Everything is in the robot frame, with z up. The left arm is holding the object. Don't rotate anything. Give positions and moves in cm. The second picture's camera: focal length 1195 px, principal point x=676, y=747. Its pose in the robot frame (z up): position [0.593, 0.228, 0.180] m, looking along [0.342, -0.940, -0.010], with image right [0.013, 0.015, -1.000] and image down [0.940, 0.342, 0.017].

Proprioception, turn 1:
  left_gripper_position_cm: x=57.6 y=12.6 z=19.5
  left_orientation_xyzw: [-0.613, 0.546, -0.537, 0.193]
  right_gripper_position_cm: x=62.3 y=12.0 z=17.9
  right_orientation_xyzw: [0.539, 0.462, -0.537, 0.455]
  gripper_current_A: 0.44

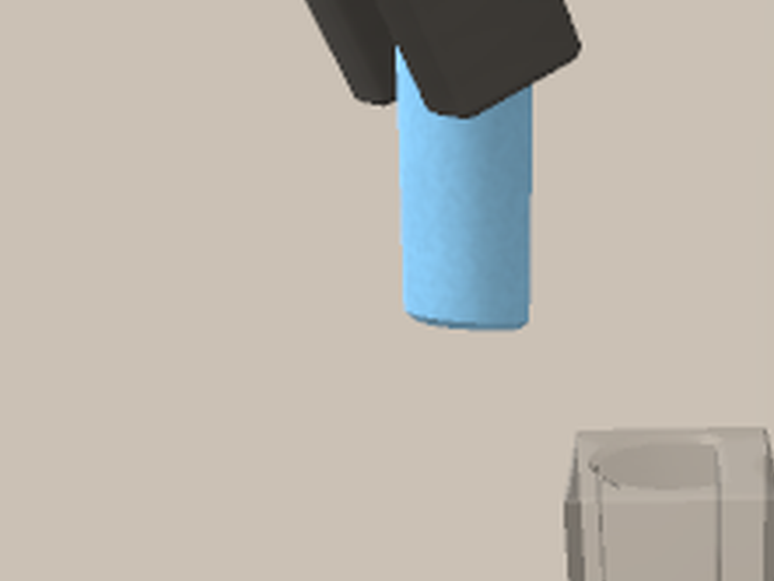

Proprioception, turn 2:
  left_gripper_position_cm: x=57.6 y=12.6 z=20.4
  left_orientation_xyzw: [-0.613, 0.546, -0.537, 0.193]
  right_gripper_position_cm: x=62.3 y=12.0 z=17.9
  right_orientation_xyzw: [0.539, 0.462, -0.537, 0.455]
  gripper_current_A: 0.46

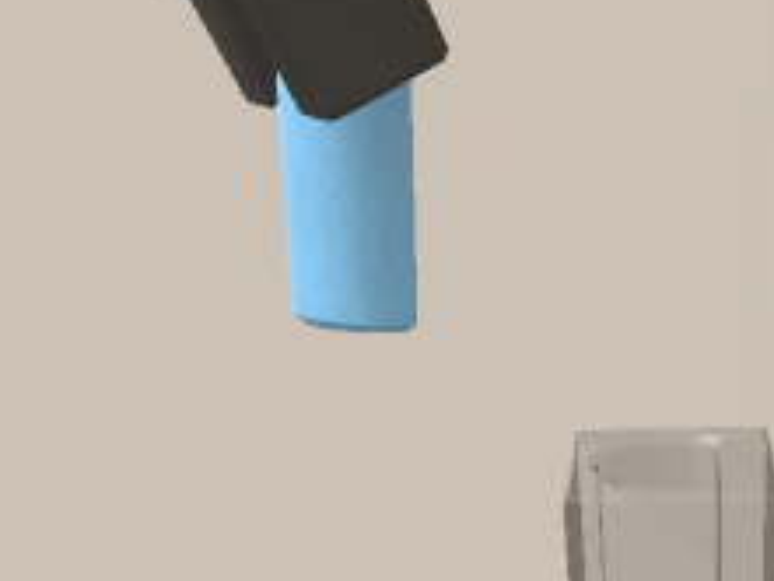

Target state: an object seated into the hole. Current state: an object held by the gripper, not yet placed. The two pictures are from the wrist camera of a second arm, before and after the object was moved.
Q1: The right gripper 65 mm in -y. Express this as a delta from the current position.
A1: x=0.0 y=-6.5 z=0.0
